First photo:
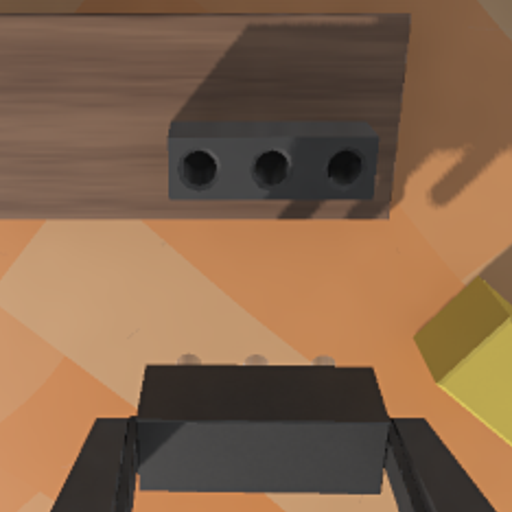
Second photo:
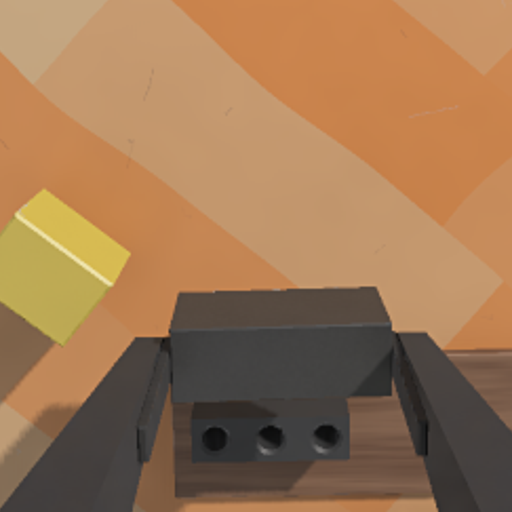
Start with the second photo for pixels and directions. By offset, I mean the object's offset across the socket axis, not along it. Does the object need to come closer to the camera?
No.
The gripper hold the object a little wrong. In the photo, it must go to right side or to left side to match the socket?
Left side
